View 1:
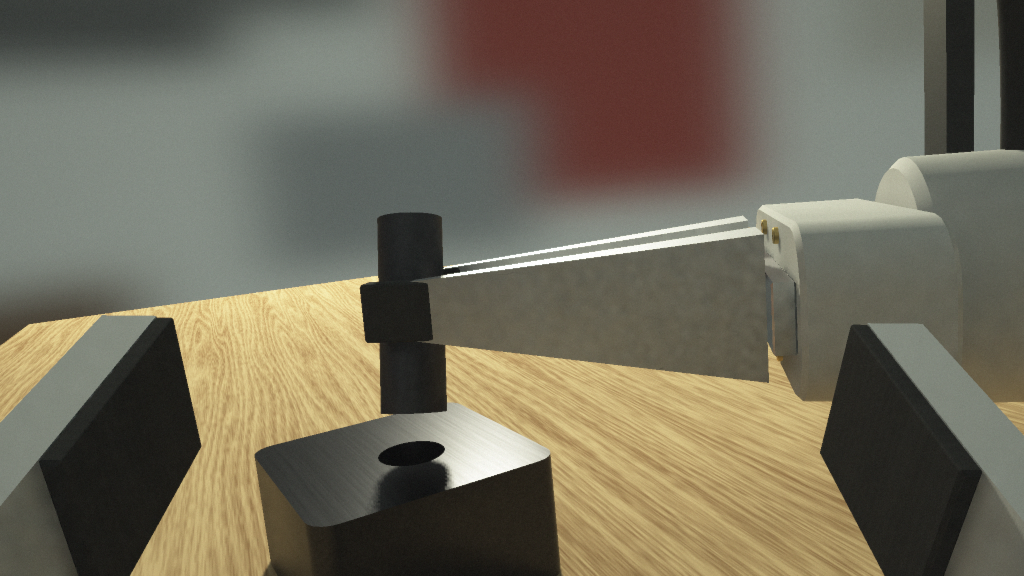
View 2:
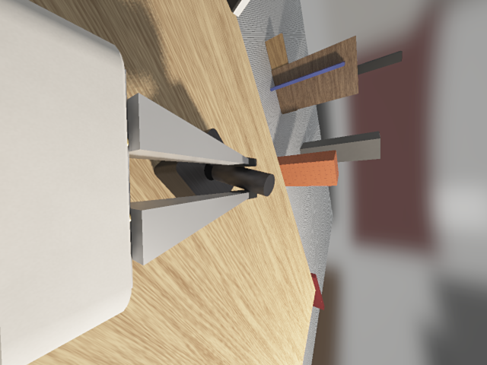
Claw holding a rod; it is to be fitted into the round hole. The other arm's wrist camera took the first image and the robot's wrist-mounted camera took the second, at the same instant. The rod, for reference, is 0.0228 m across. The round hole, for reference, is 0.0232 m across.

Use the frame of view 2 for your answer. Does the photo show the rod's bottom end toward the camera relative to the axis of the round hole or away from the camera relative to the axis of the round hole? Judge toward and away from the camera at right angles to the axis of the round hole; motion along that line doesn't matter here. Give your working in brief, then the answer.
View 2: tip at [218, 171], round hole at [211, 171]
View 1: tip at [414, 412], round hole at [411, 453]
Let g be the gap along the axis, d the offset away from view 2's camera, and s the offset downward in view 2
s ≈ 0.7 mm
In view 2 it looks 8.7 mm out along the axis: 0.71 g + 0.7 d = 8.7
In view 1 it looks 2.5 mm across the axis (right is positive): -0.96 d + 0.29 s = 2.5
Solving: g = 14.6 mm, d = -2.4 mm
Answer: Toward
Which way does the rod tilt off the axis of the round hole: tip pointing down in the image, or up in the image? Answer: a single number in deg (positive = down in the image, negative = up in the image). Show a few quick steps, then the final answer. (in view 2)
Tip at [218, 171]
50 mm back along its center line: [254, 181]
If it were straight, that would be at [255, 167]
The difference has a component of 13.0 px down in the image
At about 0.97 px/mm, that's 13.0 / 0.97 = 13.4 mm
Its tail end leans asin(13.4 / 50) = 16° that way, so its tip points up in the image
Answer: -16
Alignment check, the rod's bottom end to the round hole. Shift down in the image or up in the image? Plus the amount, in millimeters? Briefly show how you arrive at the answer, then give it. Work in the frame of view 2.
Tip at [218, 171], round hole at [211, 171]
Gap along the axis ≈ 14.6 mm
Pushed straight in, it lands at [209, 171]
Its miss has a component of 0.6 px down in the image
Scale that way ≈ 0.81 px/mm
Offset = 0.6 / 0.81 = 0.7 mm
Answer: 0.7 mm up
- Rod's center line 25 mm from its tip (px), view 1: [412, 339]
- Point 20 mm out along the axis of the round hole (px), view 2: [223, 170]
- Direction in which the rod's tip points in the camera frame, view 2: [-0.81, -0.24, 0.54]
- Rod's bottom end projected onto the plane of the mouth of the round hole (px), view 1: [418, 452]
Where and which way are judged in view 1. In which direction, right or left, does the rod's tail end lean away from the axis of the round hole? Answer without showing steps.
Right
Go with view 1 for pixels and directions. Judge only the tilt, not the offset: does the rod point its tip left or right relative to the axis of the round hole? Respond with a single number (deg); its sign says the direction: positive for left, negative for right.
5
